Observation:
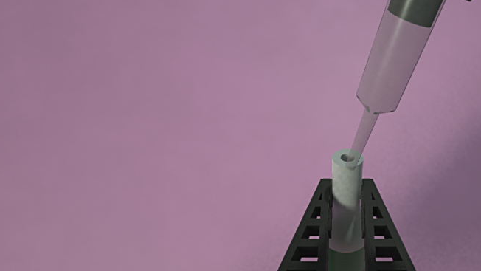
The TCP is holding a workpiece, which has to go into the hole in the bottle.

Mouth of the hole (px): (347, 157)
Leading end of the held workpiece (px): (350, 166)
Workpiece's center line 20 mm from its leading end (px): (372, 111)
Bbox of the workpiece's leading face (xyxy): [345, 163, 355, 170]
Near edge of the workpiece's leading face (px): (350, 170)
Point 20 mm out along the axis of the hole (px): (349, 100)
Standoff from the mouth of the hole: 0.0010 m
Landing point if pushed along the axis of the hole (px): (350, 169)

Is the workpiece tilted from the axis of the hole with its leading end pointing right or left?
Left

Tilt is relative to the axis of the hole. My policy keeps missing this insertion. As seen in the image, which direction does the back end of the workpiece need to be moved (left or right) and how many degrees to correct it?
Left, 15.6 degrees

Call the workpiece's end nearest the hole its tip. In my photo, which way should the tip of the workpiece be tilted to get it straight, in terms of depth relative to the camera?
Toward the camera

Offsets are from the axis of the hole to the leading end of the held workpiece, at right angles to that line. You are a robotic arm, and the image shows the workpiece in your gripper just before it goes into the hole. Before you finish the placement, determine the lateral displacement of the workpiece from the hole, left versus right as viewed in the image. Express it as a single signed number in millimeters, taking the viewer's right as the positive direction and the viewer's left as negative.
+0.9 mm

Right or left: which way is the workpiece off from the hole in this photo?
It's off to the right.

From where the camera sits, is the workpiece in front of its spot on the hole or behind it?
in front
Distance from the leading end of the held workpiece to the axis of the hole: 0.0066 m
